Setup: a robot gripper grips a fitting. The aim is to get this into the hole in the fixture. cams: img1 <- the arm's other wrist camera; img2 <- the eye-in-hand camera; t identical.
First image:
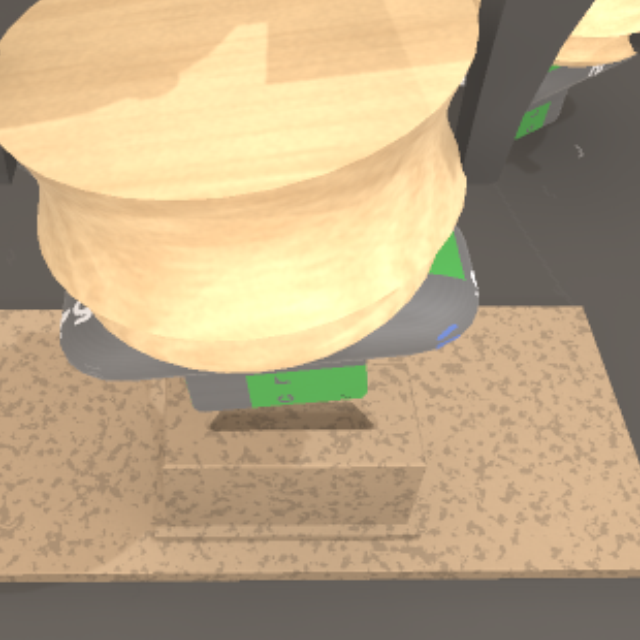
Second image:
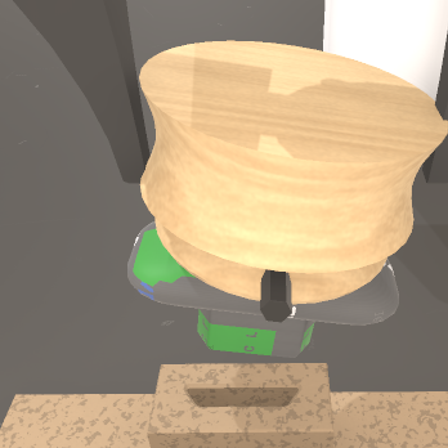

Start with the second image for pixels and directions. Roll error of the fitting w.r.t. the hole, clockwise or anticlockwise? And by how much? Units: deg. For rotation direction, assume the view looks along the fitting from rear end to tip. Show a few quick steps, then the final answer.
Across its tip, its midline runs from (200, 340) to (304, 351)
Matched to the hole, that would run from (200, 341) to (304, 351)
So it's rolled about 0°
Answer: 0°

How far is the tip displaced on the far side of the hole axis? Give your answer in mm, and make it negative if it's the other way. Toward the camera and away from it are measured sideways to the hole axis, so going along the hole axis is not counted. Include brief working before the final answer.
The second image: tip at (252, 346), hole at (242, 394)
The first image: tip at (279, 392), hole at (290, 412)
Let g be the gap along the axis, d the offset away from the second image's camera, and s the offset to the right in the second image
s ≈ 2.9 mm
In the second image it looks 10.3 mm out along the axis: 0.63 g + 0.77 d - 0.01 s = 10.3
In the first image it looks 2.7 mm out along the axis: 0.58 g - 0.79 d - 0.18 s = 2.7
Solving: g = 11.3 mm, d = 4.2 mm
Answer: 4.2

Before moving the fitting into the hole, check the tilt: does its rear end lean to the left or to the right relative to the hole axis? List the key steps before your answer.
Tip at (252, 346)
50 mm back along its center line: (289, 138)
If it were straight, that would be at (244, 135)
The difference has a component of 44.8 px to the right
At about 6.03 px/mm, that's 44.8 / 6.03 = 7.4 mm
Its rear end leans asin(7.4 / 50) = 9° that way, so its tip points to the left
Answer: right

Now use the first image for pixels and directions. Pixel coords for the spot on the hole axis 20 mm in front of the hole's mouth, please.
(299, 331)

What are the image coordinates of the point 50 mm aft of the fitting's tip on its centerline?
(233, 108)

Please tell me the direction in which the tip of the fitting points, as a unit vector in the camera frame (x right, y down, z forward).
[0.15, 0.63, 0.76]

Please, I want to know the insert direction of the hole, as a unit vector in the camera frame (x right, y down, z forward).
[0.00, 0.64, 0.77]

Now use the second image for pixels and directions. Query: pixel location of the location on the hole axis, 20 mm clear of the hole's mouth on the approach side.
(238, 332)

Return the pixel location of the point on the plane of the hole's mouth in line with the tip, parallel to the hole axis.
(254, 379)

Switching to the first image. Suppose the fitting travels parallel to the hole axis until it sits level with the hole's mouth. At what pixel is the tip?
(275, 435)

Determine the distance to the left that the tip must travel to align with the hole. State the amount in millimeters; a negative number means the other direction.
-2.0

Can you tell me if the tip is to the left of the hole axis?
yes
